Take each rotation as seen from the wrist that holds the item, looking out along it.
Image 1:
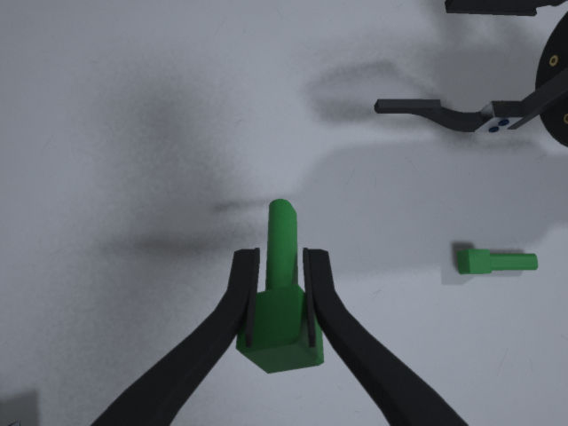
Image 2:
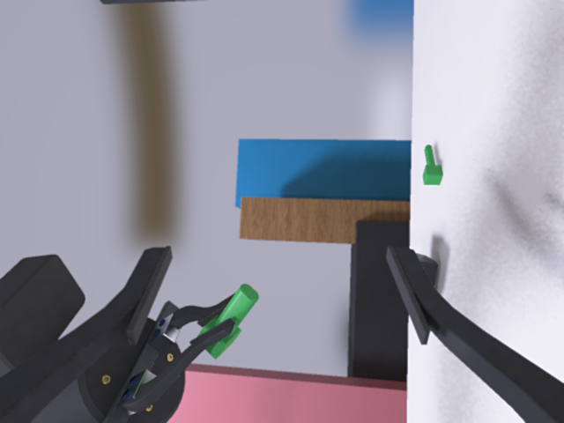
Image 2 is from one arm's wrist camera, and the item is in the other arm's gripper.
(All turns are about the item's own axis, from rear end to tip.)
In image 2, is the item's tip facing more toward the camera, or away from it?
Toward

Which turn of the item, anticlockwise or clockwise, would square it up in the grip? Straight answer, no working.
Clockwise

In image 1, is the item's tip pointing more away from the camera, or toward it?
Away

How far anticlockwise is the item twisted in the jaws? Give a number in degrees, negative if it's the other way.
24
